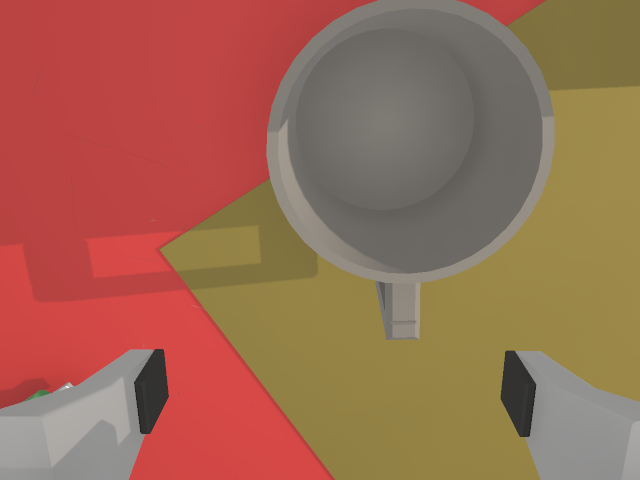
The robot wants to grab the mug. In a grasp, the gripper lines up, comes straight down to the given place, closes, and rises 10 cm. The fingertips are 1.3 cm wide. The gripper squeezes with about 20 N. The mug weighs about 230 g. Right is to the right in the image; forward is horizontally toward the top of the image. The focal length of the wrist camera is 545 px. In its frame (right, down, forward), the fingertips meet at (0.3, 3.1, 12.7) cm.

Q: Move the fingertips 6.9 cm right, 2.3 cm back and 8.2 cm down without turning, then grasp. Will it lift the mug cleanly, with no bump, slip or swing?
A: No

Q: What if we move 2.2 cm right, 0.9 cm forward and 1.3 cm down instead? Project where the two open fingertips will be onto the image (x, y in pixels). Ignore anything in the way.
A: (264, 312) and (578, 313)

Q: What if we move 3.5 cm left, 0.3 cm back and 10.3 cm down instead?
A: (157, 245) and (343, 245)

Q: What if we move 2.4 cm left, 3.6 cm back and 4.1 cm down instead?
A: (140, 403) and (379, 404)

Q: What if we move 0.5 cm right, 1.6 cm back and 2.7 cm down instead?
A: (215, 372) and (485, 373)

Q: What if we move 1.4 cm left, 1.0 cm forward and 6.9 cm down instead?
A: (181, 242) and (404, 242)

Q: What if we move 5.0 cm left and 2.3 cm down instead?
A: (13, 326) and (294, 326)
